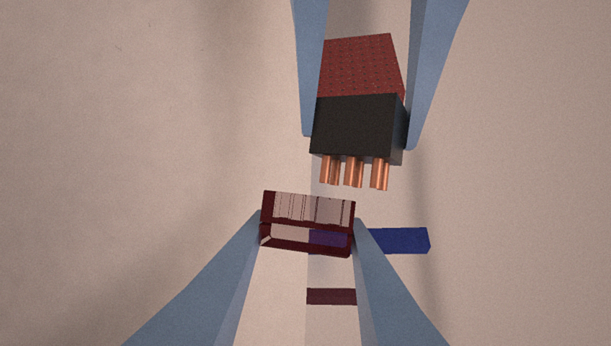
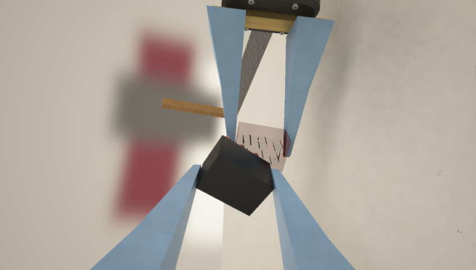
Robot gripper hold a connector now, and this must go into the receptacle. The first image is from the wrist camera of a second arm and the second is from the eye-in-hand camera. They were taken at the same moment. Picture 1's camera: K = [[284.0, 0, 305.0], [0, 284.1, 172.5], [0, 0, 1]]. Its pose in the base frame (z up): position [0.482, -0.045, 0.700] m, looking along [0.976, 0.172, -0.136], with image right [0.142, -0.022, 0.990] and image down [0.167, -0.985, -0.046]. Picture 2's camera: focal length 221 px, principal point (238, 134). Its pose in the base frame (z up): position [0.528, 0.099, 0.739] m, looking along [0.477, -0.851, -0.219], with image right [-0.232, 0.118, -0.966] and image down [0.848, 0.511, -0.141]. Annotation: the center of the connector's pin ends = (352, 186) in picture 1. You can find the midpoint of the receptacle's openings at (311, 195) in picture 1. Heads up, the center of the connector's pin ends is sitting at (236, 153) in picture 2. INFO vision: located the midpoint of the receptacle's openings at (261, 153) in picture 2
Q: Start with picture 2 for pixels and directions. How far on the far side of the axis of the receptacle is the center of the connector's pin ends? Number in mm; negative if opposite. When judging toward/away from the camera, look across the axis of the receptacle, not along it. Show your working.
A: Picture 2: leading end at (236, 153), receptacle at (261, 153)
Picture 1: leading end at (352, 186), receptacle at (311, 195)
Let g be the gap along the axis, d the offset away from picture 2's camera, and s the offset to the right in picture 2
s ≈ -18.0 mm
In picture 2 it looks -2.7 mm out along the axis: 0.49 g + 0.86 d + 0.09 s = -2.7
In picture 1 it looks 6.4 mm out along the axis: 1.0 g + 0.01 d = 6.4
Solving: g = 6.4 mm, d = -4.9 mm
Final answer: -4.9

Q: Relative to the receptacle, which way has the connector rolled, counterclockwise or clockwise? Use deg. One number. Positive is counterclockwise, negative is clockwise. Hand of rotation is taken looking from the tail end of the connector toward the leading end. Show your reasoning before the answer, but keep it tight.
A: Across its leading end, its midline runs from (220, 144) to (252, 162)
Matched to the receptacle, that would run from (217, 150) to (255, 156)
So it's rolled about 24° clockwise
Final answer: -24

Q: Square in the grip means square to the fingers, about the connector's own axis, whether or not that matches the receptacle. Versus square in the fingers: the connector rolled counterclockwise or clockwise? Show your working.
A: Across its leading end, its midline runs from (220, 144) to (252, 162)
Square in the fingers, that would run from (217, 152) to (255, 154)
So it's rolled about 30° clockwise
Final answer: Clockwise
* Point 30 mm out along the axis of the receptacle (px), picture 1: (319, 132)
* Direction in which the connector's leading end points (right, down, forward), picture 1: [-0.13, 0.99, -0.07]
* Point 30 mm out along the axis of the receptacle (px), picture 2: (265, 177)
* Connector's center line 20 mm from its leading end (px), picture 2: (235, 169)
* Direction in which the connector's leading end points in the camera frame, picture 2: [0.02, -0.41, 0.91]
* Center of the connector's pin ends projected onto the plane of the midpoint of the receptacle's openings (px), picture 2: (236, 149)
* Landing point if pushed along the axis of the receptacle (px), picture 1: (351, 200)

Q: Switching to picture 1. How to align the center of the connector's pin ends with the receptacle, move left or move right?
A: Left
